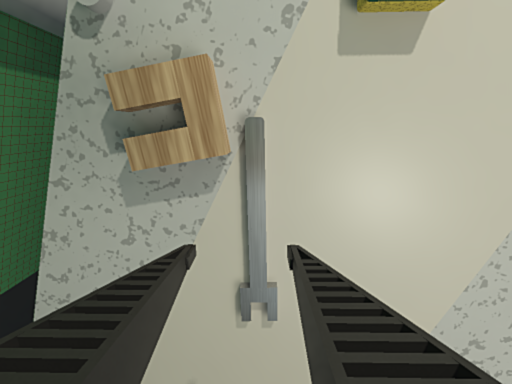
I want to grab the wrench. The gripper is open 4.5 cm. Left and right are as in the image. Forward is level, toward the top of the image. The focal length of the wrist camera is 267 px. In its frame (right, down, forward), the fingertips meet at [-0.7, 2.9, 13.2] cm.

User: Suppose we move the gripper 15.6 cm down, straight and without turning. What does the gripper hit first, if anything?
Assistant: The table

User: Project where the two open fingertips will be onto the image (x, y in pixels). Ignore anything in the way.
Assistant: [231, 183] and [273, 183]

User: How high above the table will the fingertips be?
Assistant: -3.2 cm

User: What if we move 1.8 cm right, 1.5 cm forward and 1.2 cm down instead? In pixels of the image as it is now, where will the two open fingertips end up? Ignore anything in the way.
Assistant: [233, 214] and [319, 214]

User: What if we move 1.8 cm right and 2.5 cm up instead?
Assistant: [225, 277] and [336, 278]

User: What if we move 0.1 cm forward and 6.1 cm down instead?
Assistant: [216, 210] and [279, 210]

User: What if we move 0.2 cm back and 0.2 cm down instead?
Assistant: [197, 251] and [286, 251]

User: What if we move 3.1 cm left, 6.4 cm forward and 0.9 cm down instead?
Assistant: [128, 116] and [222, 116]

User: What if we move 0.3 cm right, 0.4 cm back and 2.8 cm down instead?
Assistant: [213, 234] and [287, 234]

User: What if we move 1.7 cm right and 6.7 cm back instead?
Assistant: [233, 361] and [314, 362]

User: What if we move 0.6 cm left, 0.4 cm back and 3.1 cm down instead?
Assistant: [198, 233] and [271, 233]
